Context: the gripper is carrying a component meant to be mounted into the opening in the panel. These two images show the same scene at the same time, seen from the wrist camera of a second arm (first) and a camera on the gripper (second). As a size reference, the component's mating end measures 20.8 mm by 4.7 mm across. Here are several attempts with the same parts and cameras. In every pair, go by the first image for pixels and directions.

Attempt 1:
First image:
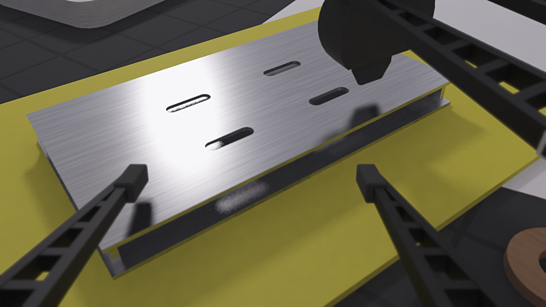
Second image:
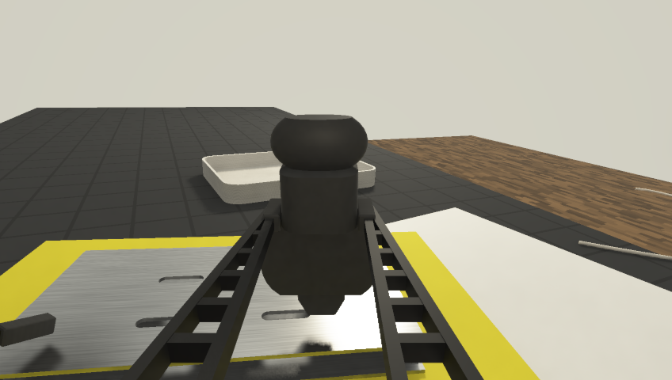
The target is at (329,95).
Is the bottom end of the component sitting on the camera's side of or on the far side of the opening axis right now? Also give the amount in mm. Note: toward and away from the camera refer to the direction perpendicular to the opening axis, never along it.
Far side, 4.1 mm

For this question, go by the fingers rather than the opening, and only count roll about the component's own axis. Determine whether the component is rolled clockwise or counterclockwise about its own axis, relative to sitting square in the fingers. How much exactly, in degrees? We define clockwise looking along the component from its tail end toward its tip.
0 deg

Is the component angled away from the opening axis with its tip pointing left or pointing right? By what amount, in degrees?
0 deg

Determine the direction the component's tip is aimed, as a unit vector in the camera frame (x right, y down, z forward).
[0.05, 0.76, 0.65]

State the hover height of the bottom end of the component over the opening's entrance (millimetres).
7.1 mm

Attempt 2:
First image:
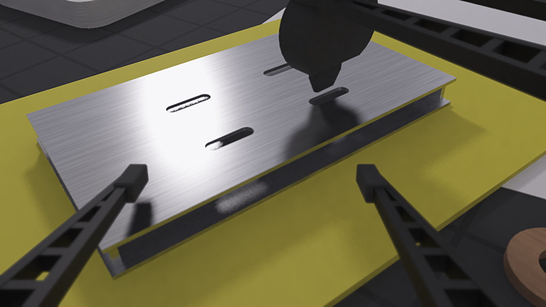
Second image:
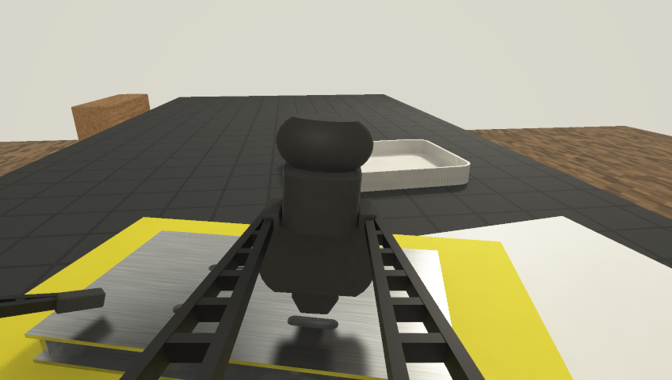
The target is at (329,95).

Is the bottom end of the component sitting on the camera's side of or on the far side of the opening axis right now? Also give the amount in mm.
Far side, 2.9 mm

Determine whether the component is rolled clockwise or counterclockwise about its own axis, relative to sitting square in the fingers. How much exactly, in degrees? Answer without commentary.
0 deg

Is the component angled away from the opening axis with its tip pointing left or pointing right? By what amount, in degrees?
Left, 3 deg

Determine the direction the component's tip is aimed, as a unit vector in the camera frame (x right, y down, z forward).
[-0.03, 0.81, 0.58]

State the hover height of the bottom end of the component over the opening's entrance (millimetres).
2.6 mm

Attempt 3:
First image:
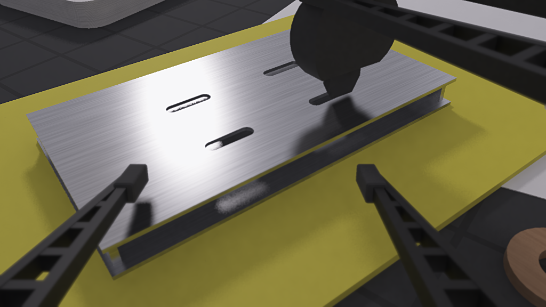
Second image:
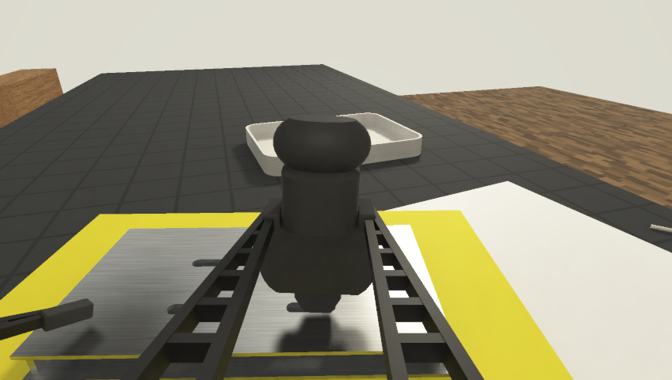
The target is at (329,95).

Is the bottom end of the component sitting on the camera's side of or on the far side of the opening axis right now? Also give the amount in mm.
Camera's side, 1.0 mm

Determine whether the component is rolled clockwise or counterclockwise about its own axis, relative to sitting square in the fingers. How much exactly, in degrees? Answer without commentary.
0 deg

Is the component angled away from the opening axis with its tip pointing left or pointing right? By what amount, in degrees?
0 deg

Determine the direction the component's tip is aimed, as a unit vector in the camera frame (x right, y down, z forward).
[0.02, 0.83, 0.56]

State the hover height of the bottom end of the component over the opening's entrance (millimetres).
1.8 mm

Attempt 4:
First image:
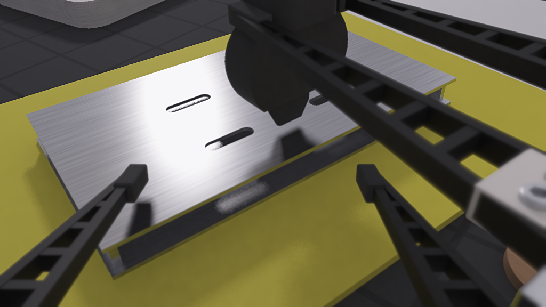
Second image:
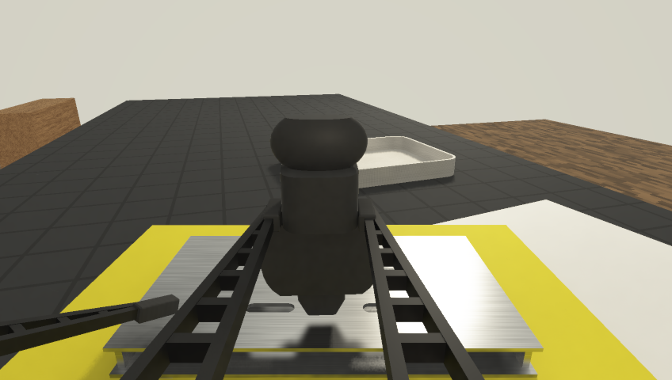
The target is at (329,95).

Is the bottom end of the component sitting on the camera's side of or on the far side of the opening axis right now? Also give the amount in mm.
Camera's side, 26.2 mm

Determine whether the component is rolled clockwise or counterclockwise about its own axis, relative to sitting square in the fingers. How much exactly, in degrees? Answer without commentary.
Counterclockwise, 2 deg

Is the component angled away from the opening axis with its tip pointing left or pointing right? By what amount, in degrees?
0 deg

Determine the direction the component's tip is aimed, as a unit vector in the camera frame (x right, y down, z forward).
[0.03, 0.79, 0.61]

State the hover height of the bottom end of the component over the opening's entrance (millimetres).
3.5 mm

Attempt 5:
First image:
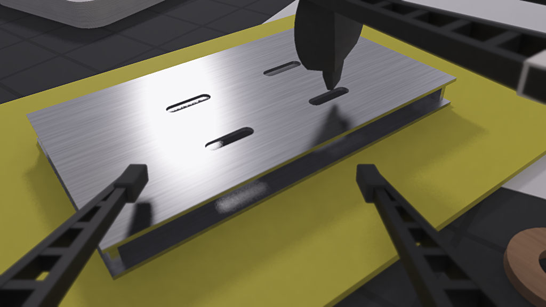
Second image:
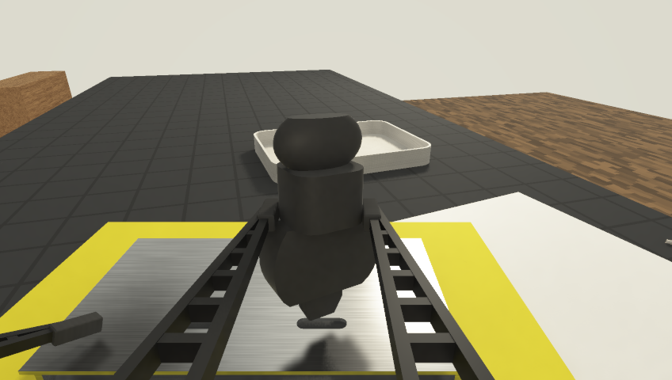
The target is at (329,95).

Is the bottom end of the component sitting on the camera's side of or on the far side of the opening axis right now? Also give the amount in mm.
Camera's side, 1.9 mm

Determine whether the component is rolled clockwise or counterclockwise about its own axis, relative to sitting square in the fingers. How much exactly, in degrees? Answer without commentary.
Counterclockwise, 30 deg

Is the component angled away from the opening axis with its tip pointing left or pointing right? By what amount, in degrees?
Right, 4 deg

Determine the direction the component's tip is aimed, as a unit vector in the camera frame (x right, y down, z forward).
[0.09, 0.84, 0.54]

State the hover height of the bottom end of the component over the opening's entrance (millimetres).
7.3 mm

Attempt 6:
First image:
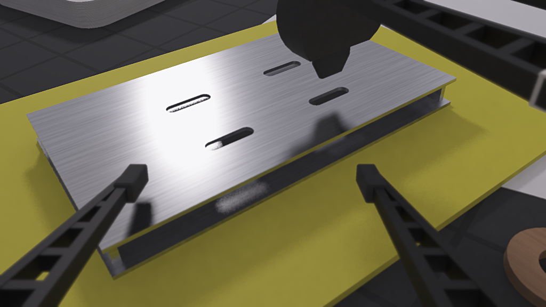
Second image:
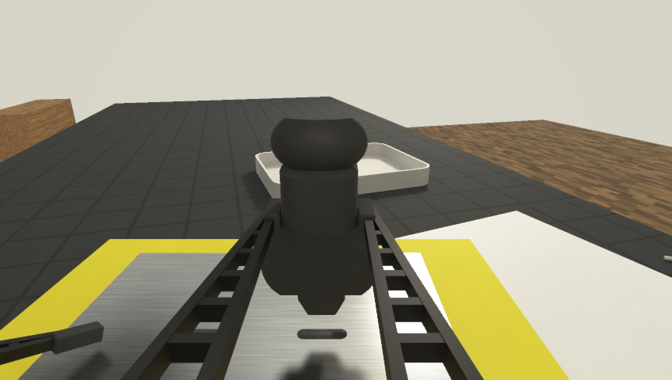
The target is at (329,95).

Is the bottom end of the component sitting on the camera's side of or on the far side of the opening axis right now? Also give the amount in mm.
0.0 mm

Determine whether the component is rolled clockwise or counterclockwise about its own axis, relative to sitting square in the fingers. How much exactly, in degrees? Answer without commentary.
0 deg

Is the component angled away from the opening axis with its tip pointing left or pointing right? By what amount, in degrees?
0 deg

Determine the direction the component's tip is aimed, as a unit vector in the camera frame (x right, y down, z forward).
[0.03, 0.79, 0.61]

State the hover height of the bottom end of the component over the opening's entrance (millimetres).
11.5 mm
